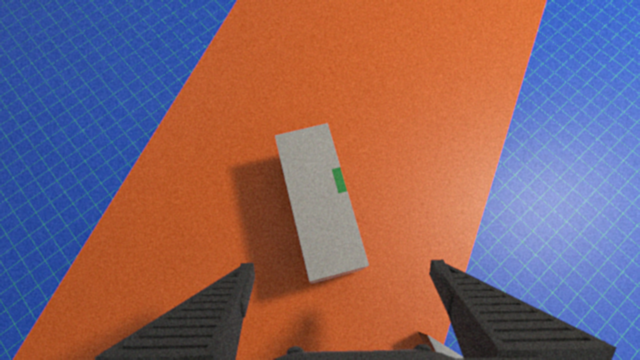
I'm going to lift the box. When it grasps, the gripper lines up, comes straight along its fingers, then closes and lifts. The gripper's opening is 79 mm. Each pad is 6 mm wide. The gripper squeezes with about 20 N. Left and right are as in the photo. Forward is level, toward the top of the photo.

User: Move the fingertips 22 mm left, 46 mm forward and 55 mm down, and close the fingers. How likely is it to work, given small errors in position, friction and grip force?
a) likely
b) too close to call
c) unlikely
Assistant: a
